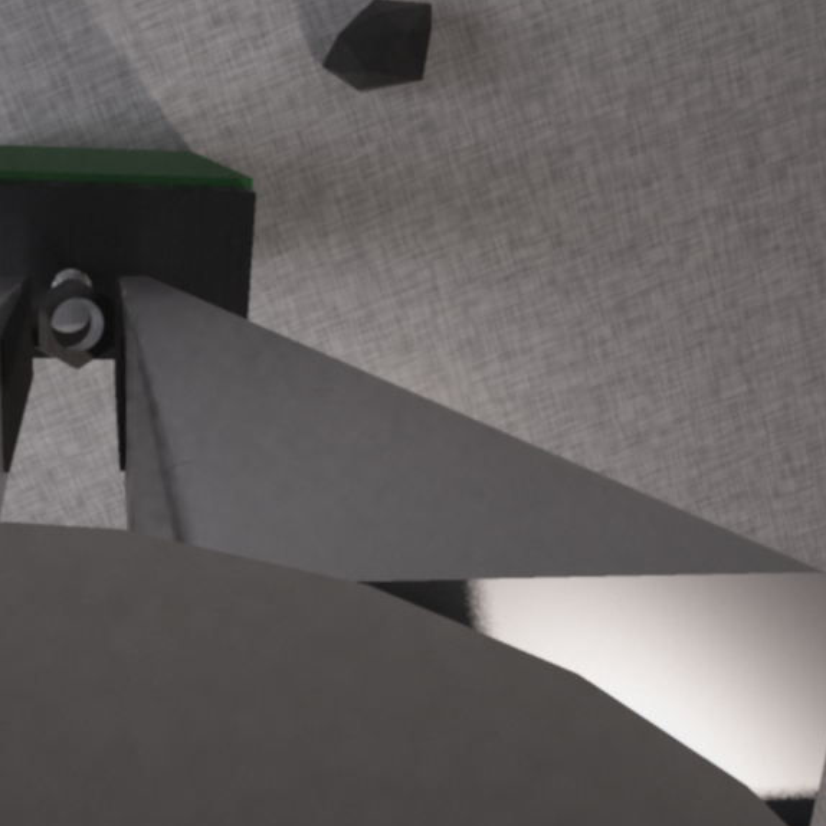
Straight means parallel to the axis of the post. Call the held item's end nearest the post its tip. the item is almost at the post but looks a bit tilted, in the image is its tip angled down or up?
its tip is angled down.

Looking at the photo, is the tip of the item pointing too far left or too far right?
It's pointing too far left.

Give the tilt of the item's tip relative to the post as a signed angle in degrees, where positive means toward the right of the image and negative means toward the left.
-17.3°

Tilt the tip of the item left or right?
Right

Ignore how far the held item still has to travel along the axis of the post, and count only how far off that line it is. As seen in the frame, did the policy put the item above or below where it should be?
Below

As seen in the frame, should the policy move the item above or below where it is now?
Above
